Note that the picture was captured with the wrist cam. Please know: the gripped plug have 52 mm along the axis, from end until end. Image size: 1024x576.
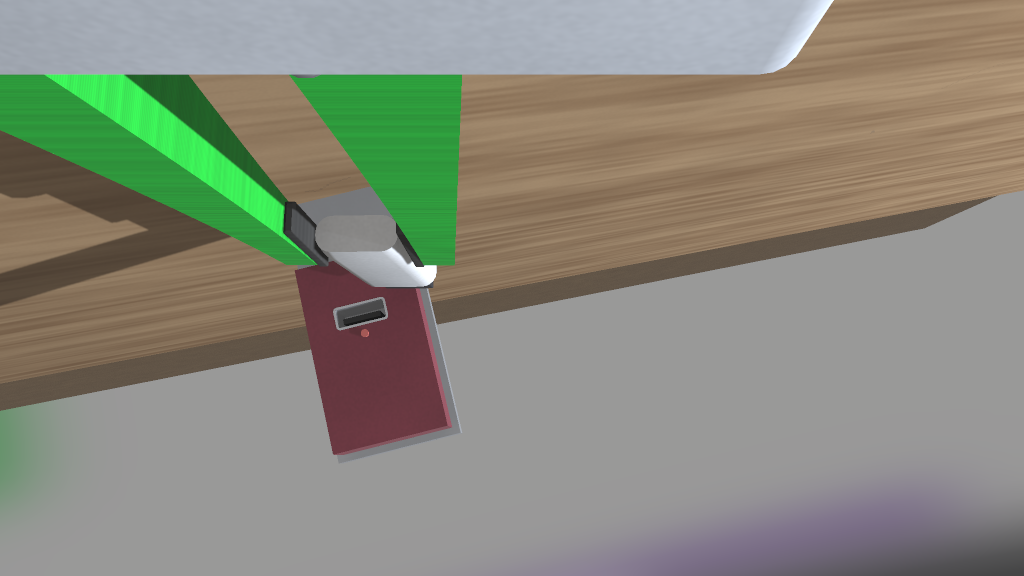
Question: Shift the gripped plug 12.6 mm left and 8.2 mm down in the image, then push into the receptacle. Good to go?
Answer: No. Tilt the gripped plug's back end 4° right, pivoting on its tip. Turn it 15° counterclockwise, as seen from its back end. Then make that move, and push it straight in.
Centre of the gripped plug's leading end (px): (410, 279)
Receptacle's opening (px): (360, 313)
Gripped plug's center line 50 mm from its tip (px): (358, 235)
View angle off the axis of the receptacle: 14°
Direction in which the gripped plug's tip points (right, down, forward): [0.09, 0.16, 0.98]
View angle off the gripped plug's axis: 15°
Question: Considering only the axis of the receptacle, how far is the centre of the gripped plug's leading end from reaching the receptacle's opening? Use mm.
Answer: Hard to tell from nearly end-on: roughly 0 to 10 mm. A side view would help.
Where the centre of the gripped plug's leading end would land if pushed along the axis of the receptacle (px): (411, 281)
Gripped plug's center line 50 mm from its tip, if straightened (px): (377, 229)
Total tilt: 4°
